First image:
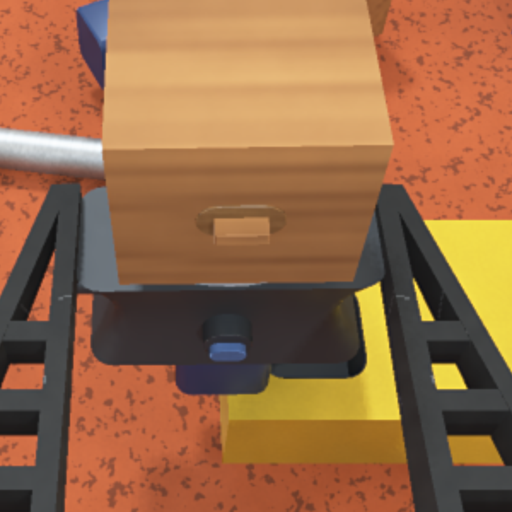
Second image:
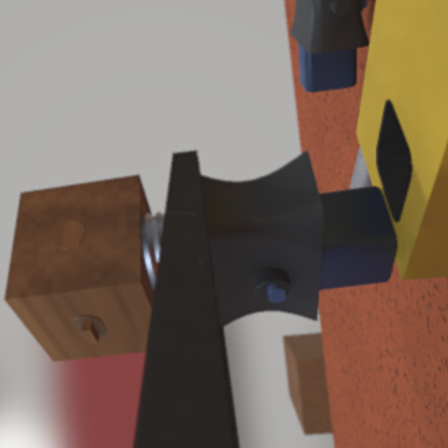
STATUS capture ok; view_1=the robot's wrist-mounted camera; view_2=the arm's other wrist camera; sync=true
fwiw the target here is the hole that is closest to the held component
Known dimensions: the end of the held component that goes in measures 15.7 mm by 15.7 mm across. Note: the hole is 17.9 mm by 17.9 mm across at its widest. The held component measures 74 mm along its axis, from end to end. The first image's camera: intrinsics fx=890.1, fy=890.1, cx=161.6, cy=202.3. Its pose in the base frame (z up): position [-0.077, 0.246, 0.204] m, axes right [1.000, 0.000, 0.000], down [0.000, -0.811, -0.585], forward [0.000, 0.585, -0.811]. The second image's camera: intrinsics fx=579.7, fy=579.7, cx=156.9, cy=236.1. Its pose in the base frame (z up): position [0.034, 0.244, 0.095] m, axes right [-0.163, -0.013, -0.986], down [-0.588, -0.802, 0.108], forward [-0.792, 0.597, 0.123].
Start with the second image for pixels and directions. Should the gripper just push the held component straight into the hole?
Not yet. Shift the held component 13.7 mm toward the top of the picture and 9.6 mm nearer to the camera. Then push it straight in.
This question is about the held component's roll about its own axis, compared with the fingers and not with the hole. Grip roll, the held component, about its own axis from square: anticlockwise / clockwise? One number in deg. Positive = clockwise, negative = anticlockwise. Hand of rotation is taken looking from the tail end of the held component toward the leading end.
0
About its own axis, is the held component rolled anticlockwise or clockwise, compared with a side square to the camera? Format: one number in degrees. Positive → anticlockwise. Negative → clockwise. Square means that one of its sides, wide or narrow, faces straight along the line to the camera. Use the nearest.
+35
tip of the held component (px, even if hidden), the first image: (220, 353)
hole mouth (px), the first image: (310, 329)
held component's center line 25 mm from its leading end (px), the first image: (225, 281)
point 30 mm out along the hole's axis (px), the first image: (337, 234)
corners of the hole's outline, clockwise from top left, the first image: (256, 285), (354, 285), (367, 376), (262, 376)
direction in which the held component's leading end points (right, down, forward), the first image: [0.03, 0.57, 0.82]
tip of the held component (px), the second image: (383, 233)
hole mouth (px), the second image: (392, 161)
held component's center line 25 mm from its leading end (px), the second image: (260, 250)
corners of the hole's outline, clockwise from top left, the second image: (387, 92), (414, 163), (396, 228), (374, 160)
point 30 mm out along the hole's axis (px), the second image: (230, 181)
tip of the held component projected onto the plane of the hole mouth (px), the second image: (385, 233)
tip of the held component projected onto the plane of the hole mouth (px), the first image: (220, 354)
